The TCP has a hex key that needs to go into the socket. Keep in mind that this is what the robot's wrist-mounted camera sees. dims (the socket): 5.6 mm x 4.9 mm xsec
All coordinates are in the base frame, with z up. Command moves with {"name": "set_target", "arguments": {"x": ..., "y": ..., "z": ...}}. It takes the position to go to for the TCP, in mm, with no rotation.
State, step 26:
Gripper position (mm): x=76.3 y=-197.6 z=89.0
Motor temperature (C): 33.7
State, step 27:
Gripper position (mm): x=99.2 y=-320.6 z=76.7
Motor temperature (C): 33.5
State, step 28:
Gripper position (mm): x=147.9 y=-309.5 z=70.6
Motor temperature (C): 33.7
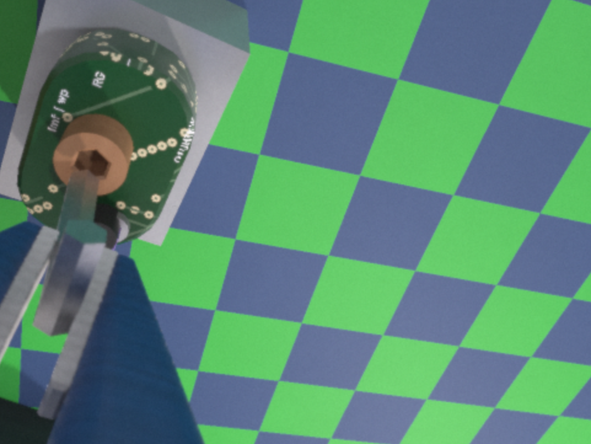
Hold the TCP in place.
{"name": "set_target", "arguments": {"x": 147.9, "y": -309.5, "z": 70.6}}

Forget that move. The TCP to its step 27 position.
{"name": "set_target", "arguments": {"x": 99.2, "y": -320.6, "z": 76.7}}
